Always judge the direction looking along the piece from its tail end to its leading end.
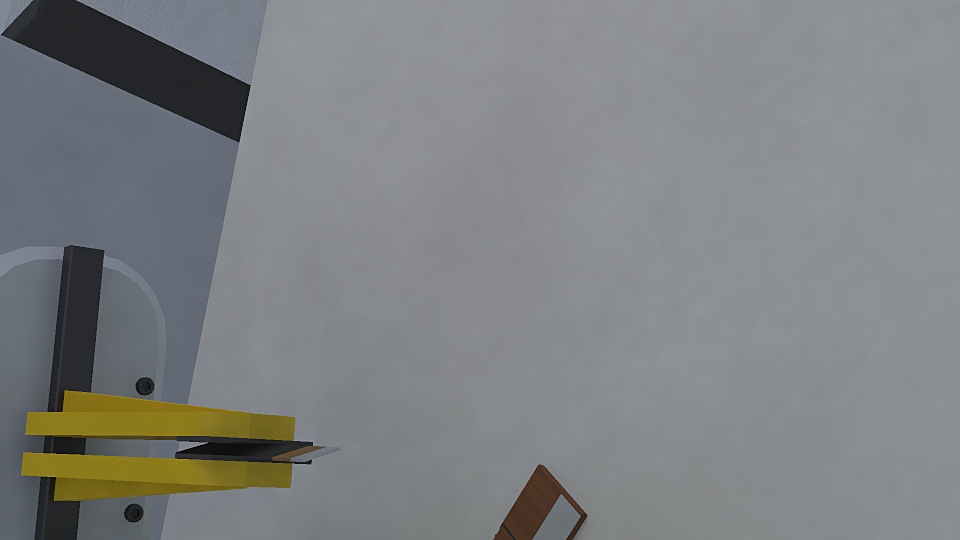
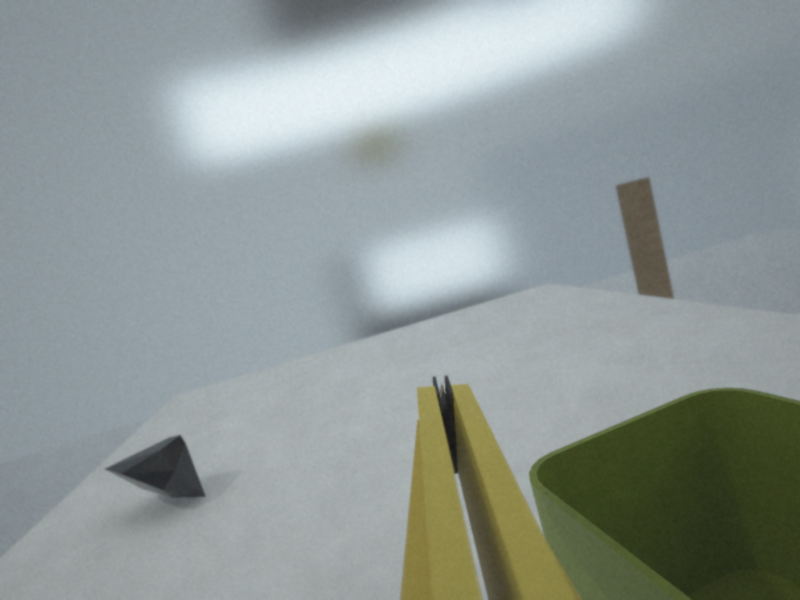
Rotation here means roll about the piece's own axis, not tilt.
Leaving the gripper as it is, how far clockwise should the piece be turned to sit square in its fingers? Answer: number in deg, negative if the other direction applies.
-17.3

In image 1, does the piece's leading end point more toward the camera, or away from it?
toward

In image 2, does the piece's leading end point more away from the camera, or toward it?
away

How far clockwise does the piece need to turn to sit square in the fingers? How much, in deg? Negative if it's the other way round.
-17.3
